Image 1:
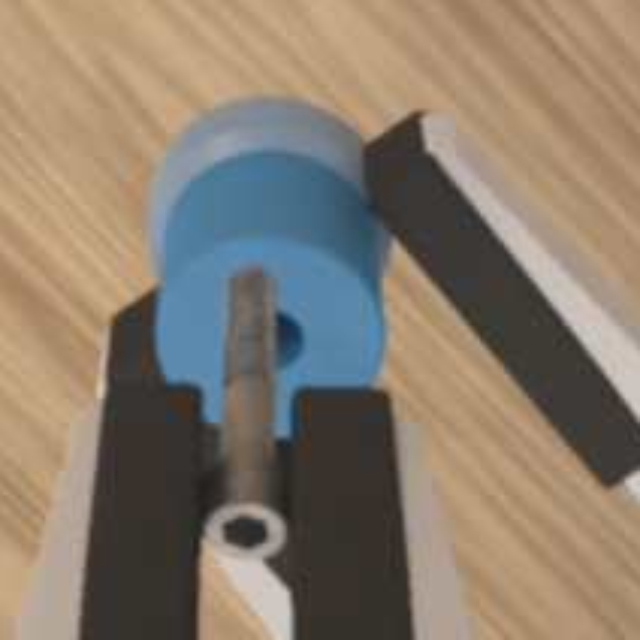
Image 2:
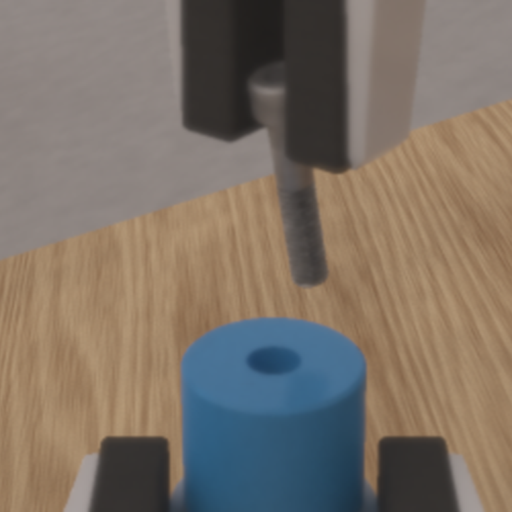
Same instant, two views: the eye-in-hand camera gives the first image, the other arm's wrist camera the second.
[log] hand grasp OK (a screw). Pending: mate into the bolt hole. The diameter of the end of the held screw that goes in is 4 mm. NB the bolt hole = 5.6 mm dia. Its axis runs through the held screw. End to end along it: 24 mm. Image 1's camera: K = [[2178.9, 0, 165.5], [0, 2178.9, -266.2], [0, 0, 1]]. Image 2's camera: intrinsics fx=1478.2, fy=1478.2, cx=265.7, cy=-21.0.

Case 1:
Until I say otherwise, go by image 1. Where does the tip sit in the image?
(251, 283)

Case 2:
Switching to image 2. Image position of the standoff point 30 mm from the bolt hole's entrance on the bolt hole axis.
(274, 76)

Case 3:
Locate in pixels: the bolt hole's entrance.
(273, 360)

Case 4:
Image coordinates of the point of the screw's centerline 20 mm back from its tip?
(284, 110)

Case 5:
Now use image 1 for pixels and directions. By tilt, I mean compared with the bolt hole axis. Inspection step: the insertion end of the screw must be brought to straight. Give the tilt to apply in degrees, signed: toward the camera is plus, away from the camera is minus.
-12°

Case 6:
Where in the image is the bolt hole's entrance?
(270, 340)

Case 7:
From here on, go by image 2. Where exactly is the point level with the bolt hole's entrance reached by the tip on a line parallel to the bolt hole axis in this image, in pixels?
(309, 323)

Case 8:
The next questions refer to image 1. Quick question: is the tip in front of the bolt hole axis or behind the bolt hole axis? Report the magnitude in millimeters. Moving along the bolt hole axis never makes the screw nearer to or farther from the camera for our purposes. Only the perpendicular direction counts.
In front, 8 mm

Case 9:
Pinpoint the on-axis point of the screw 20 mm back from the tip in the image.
(246, 485)

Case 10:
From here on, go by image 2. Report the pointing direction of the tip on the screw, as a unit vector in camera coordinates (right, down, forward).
[0.14, 0.90, 0.41]

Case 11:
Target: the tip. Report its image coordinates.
(310, 277)

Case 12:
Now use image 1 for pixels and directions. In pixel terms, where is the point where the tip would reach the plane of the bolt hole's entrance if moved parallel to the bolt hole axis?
(251, 248)

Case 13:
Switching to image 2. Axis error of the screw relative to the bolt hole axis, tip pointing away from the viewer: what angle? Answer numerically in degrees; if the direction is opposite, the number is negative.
+9

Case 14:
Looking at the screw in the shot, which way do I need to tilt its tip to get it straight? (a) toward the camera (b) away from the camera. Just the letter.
a
